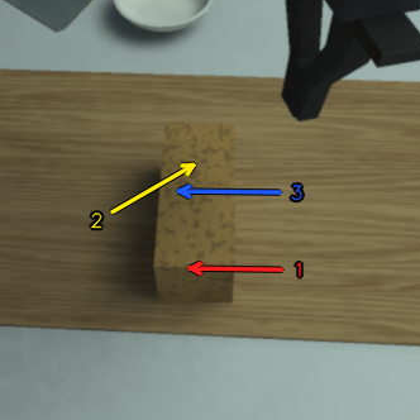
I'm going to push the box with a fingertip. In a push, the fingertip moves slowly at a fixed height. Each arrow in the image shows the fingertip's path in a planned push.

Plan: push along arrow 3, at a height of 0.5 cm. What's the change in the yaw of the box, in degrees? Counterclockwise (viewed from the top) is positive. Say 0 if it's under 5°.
39
